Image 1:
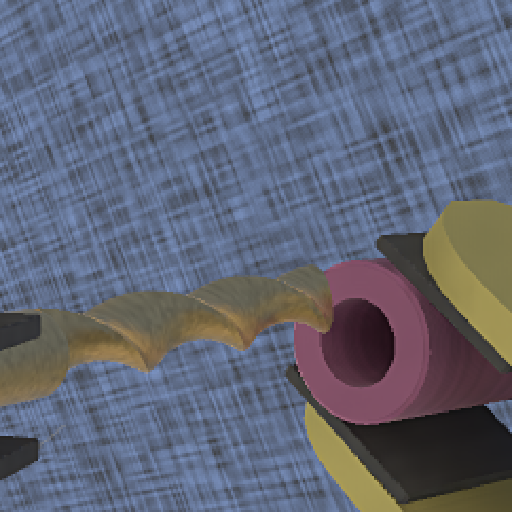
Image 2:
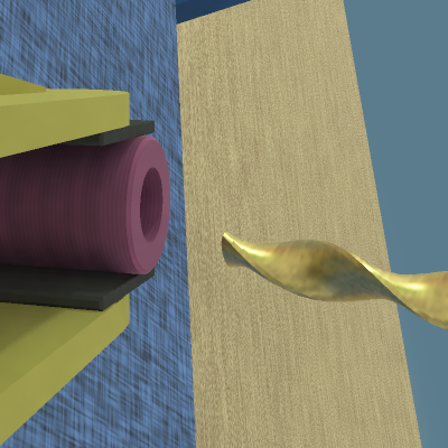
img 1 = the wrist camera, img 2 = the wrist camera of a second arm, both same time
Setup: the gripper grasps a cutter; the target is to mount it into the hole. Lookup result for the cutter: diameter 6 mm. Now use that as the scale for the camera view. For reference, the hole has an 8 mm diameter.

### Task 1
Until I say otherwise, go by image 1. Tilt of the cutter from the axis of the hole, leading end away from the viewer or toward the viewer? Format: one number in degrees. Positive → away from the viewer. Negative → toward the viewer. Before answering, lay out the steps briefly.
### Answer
Leading end at [317, 298]
30 mm back along its center line: [140, 332]
If it were straight, that would be at [75, 323]
The difference has a component of 57.7 px toward the viewer
At about 9.99 px/mm, that's 57.7 / 9.99 = 5.8 mm
Its back end leans asin(5.8 / 30) = 11° that way, so its leading end points away from the viewer
=> 11

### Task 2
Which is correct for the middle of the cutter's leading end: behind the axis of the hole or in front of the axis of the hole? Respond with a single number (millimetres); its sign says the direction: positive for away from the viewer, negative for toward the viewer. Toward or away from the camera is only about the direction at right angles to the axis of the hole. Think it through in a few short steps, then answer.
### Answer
Image 1: leading end at [317, 298], hole at [357, 342]
Image 2: leading end at [229, 249], hole at [151, 204]
Let g be the gap along the axis, d the offset away from image 1's camera, and s the offset downward in image 1
s ≈ -4.2 mm
In image 1 it looks 2.7 mm out along the axis: 0.58 g + 0.81 d + 0.02 s = 2.7
In image 2 it looks 8.4 mm out along the axis: 0.95 g + 0.16 d - 0.25 s = 8.4
Solving: g = 8.1 mm, d = -2.4 mm
=> -2.4

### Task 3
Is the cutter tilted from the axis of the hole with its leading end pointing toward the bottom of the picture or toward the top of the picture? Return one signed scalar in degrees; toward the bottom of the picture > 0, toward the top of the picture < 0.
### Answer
-2

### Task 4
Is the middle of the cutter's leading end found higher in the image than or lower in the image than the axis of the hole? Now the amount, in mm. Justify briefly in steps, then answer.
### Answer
Leading end at [317, 298], hole at [357, 342]
Gap along the axis ≈ 8.1 mm
Pushed straight in, it lands at [373, 293]
Its miss has a component of 47.6 px toward the top of the picture
Scale that way ≈ 11.36 px/mm
Offset = 47.6 / 11.36 = 4.2 mm
=> 4.2 mm higher
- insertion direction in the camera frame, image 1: [0.72, -0.02, 0.69]
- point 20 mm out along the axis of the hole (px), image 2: [341, 214]
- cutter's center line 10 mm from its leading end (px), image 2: [320, 270]
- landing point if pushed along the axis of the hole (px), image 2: [156, 245]

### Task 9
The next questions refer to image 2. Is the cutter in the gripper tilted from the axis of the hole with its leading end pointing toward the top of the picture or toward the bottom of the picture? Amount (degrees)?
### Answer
8 deg up
